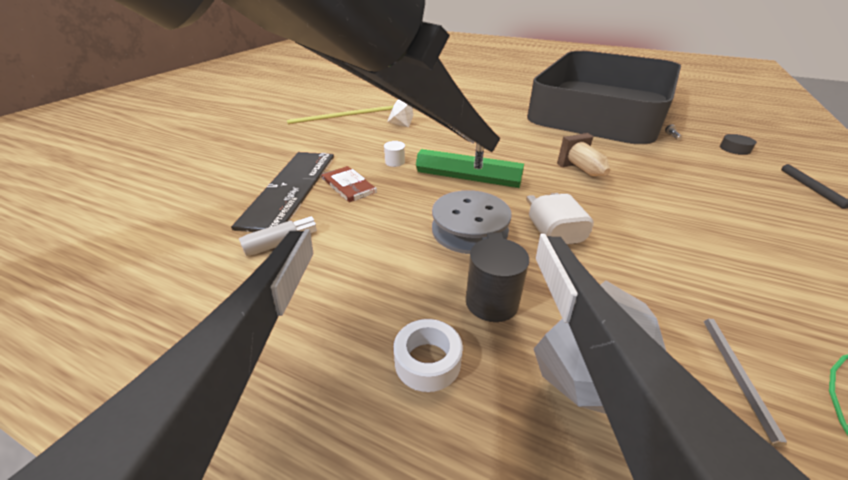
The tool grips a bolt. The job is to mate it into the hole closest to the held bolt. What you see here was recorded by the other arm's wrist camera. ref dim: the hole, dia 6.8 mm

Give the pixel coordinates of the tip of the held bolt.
[478, 167]

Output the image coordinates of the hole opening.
[478, 219]

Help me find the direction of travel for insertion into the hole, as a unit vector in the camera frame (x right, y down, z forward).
[0.00, 0.78, 0.62]

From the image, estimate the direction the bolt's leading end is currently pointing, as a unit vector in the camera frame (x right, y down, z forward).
[-0.01, 0.78, 0.62]

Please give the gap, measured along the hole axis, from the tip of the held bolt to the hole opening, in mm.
43.1 mm

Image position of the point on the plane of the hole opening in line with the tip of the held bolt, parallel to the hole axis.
[472, 219]
